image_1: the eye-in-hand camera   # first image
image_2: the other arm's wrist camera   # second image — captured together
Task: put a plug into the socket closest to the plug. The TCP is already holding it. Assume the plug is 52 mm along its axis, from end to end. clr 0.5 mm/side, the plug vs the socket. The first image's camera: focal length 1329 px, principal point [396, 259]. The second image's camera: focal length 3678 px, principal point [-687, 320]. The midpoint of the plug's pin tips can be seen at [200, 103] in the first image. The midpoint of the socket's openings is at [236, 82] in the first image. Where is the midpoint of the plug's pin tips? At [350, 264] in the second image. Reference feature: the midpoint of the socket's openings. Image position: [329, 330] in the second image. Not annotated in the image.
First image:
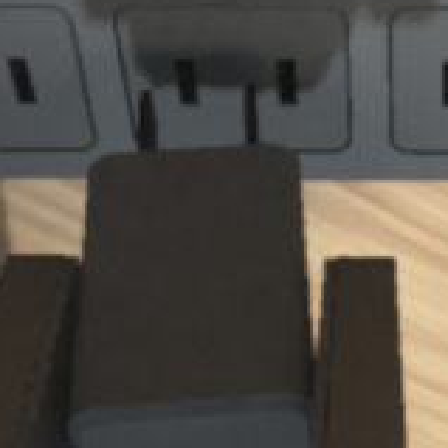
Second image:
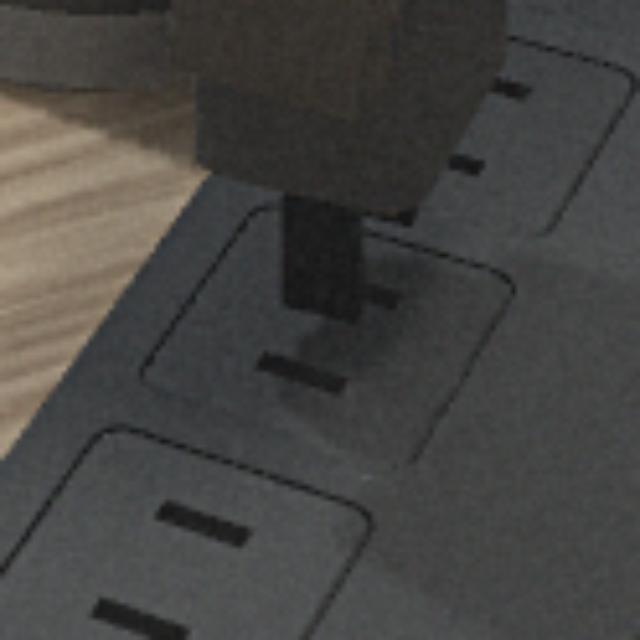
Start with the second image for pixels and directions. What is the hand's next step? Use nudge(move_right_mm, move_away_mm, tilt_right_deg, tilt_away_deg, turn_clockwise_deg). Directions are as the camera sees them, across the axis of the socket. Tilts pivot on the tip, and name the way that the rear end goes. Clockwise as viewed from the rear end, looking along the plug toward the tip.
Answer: nudge(-0.8, -4.2, 7, 5, 0)
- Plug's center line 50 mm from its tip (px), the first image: [200, 442]
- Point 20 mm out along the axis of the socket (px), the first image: [219, 187]
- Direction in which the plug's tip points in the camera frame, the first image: [-0.10, -0.76, 0.64]
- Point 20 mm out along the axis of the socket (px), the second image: [361, 135]
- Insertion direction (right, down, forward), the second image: [0.05, 0.78, 0.63]
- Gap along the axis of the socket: 3.9 mm
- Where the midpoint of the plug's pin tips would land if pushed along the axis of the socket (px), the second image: [344, 301]
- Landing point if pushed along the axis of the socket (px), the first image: [203, 84]
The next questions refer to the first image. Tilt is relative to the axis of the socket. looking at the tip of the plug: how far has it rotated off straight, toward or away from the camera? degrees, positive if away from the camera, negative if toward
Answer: -3°
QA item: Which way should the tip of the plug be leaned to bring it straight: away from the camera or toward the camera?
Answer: The tip should be leaned 3° away from the camera.
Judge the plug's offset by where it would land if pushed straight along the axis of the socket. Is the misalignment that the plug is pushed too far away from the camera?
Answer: Yes
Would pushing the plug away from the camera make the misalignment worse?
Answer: Yes
